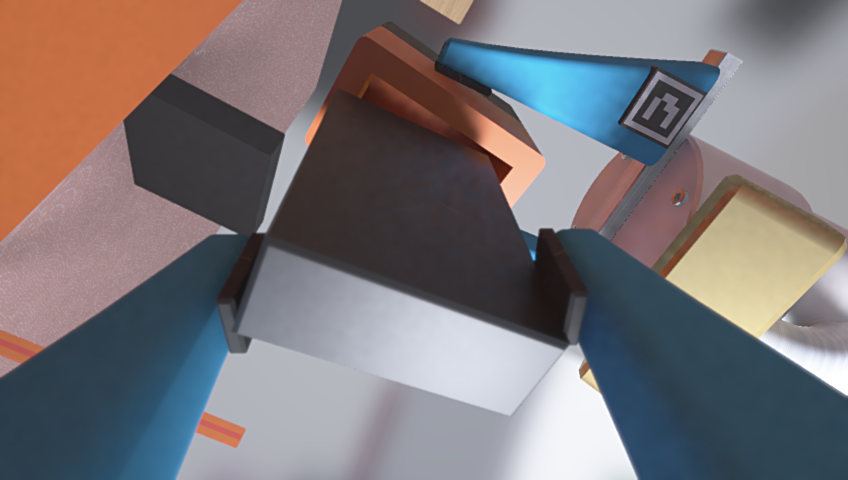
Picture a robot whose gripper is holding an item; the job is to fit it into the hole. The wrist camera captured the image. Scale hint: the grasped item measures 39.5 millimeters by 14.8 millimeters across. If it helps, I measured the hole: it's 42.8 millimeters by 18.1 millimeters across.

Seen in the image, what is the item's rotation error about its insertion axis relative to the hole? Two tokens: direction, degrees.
anticlockwise 8
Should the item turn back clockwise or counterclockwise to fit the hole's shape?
clockwise
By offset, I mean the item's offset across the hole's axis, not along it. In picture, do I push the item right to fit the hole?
Yes
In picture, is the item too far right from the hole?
No
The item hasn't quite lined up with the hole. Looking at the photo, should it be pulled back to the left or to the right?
It should be pulled back to the right.
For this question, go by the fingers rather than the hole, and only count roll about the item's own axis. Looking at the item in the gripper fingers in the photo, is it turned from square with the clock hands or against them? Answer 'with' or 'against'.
with
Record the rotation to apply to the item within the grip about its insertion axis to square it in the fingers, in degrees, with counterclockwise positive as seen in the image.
+25°
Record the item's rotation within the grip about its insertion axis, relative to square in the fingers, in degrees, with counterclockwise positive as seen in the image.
-25°
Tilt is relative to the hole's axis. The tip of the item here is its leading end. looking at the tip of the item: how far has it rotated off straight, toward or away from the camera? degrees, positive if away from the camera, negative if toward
-2°
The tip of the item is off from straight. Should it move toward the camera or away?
away
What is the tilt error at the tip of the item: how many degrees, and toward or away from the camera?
2° toward the camera
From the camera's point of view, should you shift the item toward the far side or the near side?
The far side
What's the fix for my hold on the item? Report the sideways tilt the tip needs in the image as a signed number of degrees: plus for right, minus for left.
4°
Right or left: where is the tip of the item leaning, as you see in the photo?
left
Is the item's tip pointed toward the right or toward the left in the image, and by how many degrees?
Toward the left, 4°
